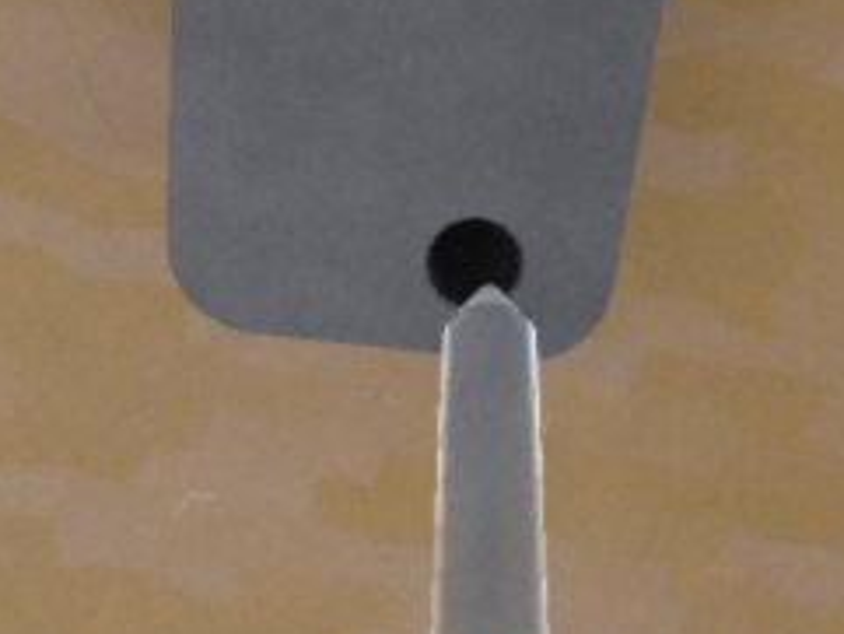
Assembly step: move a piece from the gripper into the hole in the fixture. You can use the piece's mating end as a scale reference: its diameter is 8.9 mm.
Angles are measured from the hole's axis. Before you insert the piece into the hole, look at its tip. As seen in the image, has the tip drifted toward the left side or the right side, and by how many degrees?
The right side, 2 degrees
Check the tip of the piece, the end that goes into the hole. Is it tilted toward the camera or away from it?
Toward the camera
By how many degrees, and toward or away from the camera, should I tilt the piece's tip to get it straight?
11 degrees, away from the camera.
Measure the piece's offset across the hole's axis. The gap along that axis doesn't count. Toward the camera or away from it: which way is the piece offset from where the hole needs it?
Toward
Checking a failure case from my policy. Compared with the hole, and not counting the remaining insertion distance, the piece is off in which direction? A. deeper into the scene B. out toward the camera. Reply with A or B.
B
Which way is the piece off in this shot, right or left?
It's off to the right.
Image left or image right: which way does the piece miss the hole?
Image right
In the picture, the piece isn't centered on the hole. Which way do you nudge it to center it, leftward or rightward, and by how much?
Leftward, 1 mm
